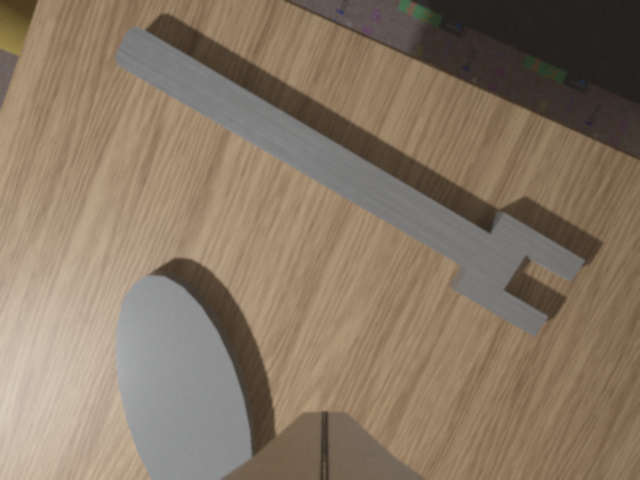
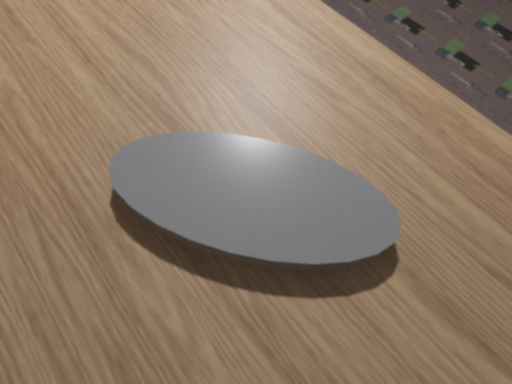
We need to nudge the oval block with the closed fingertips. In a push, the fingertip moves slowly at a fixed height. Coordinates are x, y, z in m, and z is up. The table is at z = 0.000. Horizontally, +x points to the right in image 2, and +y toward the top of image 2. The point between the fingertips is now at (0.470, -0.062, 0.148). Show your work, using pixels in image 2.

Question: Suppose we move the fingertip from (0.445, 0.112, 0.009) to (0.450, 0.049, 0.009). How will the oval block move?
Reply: Center of mass: (249, 196)
Path: (242, 87) to (247, 173)
The line of the push goes through the center of mass.
That leaves almost no lever to turn it.
Answer: It slides along with almost no turn.
